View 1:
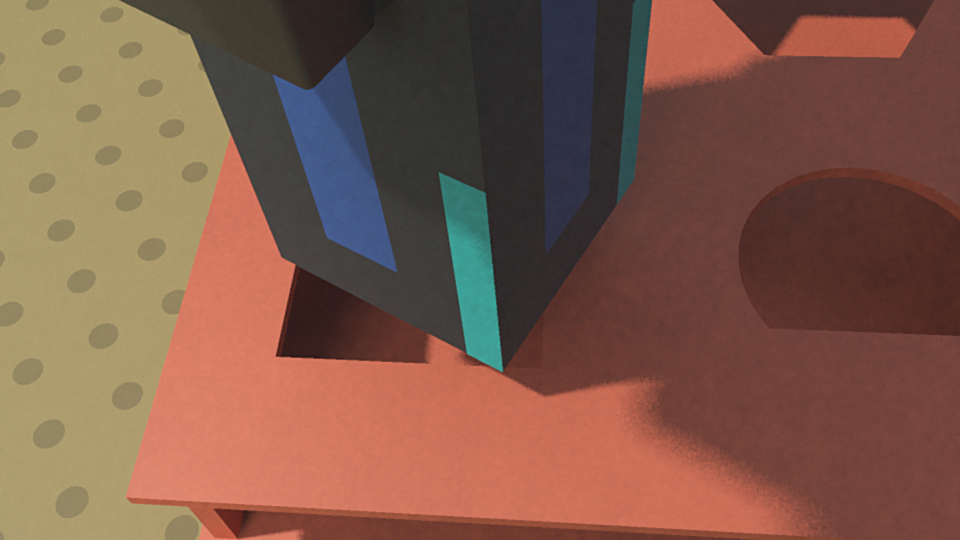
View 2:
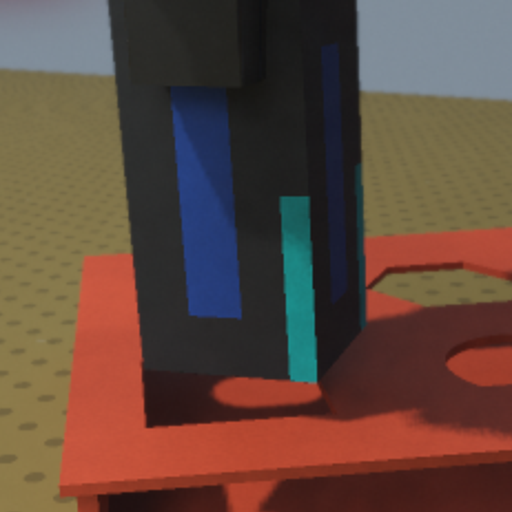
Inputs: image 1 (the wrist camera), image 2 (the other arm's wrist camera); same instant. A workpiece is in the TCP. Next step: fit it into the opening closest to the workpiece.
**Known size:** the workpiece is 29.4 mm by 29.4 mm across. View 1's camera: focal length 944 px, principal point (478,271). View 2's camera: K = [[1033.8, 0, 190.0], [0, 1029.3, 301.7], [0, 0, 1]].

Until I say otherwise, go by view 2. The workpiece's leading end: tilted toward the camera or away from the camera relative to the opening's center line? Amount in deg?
0.9 degrees toward
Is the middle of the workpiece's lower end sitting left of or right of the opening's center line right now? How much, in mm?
5.0 mm right
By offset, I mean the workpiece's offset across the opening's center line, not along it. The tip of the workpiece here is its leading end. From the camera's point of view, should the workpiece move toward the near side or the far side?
Toward the near side.
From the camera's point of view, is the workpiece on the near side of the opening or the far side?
The far side.
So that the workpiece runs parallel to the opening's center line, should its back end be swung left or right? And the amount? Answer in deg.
1.5 degrees right
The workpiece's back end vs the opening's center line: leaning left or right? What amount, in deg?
1.5 degrees left
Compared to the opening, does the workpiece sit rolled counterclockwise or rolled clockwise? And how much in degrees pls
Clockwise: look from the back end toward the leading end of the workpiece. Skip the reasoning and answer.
27.9 degrees clockwise
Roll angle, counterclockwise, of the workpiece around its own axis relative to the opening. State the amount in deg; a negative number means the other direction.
-27.9
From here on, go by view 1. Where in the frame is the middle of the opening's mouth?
(421,252)
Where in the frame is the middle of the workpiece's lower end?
(460,218)
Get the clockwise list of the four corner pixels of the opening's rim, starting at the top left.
(319,154), (550,160), (541,368), (275,357)
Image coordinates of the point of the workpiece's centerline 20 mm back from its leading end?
(443,92)
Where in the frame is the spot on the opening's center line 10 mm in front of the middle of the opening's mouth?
(412,201)
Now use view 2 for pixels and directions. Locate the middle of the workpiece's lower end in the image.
(259,346)
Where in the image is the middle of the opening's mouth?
(231,385)
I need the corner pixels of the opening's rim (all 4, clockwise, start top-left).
(140,361), (303,349), (337,413), (145,428)
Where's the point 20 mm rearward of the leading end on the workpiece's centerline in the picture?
(252,231)
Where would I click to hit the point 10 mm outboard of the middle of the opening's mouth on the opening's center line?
(229,330)
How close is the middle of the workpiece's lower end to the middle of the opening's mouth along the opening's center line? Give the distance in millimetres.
6.6 mm
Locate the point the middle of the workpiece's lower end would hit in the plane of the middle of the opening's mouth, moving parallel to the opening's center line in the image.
(260,382)
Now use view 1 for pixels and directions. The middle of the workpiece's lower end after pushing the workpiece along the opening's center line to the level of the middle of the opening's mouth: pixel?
(463,251)
